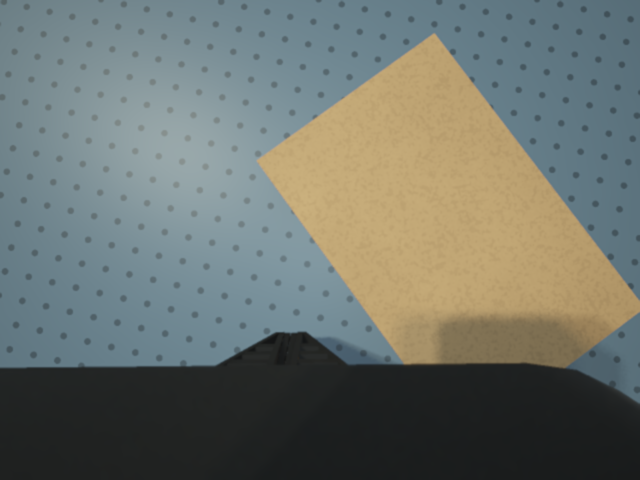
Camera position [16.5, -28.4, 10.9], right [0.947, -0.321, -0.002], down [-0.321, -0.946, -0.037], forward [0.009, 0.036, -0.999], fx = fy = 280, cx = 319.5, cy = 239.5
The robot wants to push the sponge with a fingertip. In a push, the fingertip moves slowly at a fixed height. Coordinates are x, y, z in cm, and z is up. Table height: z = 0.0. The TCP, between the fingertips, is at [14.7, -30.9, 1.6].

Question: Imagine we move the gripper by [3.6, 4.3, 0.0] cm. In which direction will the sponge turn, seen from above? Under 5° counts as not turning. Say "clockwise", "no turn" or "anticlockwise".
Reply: clockwise
